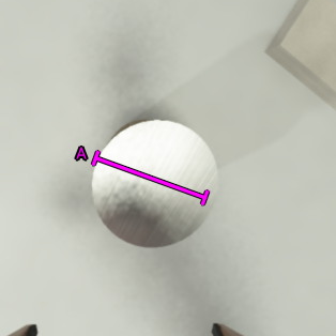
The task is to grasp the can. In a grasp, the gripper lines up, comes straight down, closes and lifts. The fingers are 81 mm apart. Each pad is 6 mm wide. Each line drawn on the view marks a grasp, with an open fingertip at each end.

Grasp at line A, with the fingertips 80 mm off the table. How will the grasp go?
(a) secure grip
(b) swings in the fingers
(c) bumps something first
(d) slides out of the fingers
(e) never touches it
a
